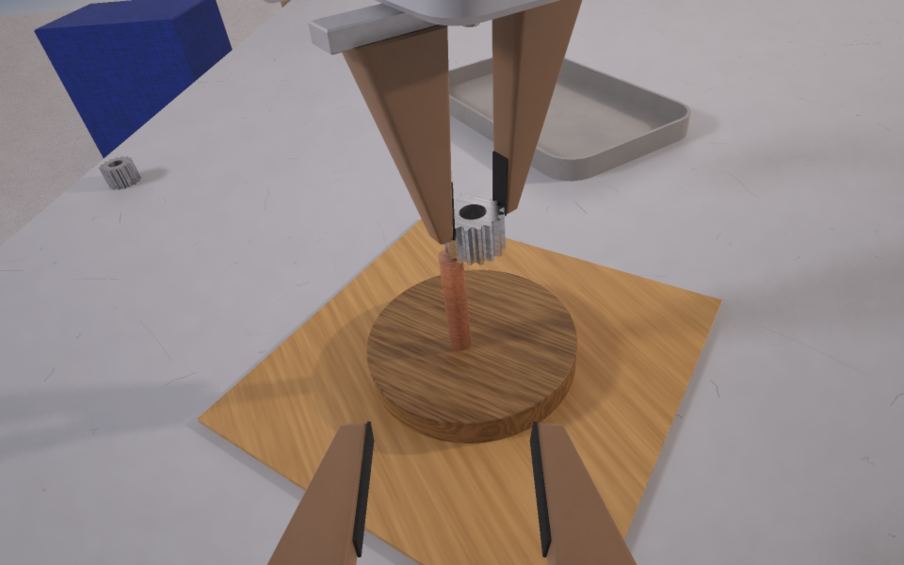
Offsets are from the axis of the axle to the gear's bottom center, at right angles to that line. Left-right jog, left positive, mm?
10.1 mm

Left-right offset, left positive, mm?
-10.1 mm

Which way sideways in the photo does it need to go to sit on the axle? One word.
left

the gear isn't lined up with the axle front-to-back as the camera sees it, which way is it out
back, away from the camera

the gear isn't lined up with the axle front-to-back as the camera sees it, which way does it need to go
forward, toward the camera

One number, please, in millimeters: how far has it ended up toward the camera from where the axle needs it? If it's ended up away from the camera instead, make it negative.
-2.8 mm
